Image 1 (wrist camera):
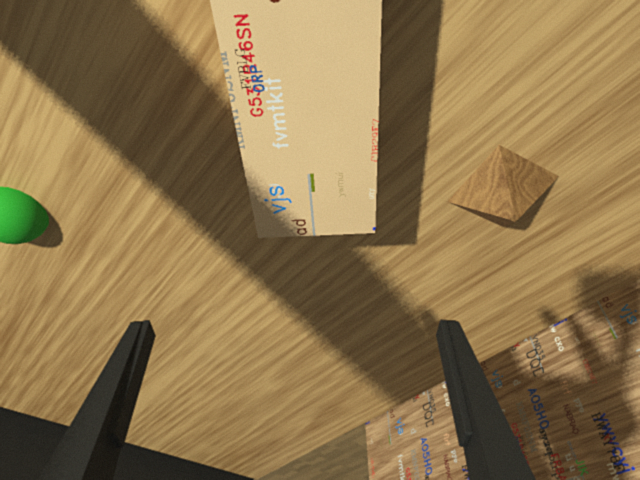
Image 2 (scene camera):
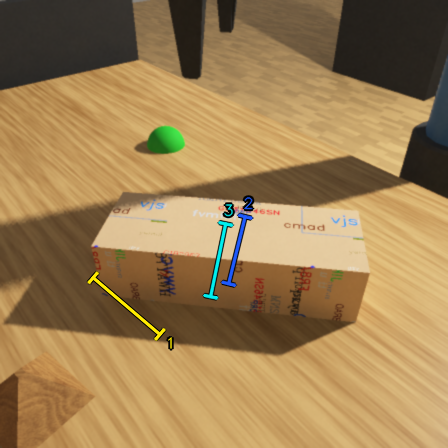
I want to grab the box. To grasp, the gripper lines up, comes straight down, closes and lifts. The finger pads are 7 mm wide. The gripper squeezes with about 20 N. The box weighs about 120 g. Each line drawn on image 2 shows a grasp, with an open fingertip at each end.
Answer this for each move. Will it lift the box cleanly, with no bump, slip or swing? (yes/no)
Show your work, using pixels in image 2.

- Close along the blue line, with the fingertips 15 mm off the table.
Open fingertips: [228, 283] and [245, 216]
Way in: a finger hits the box at [234, 251].
Answer: no
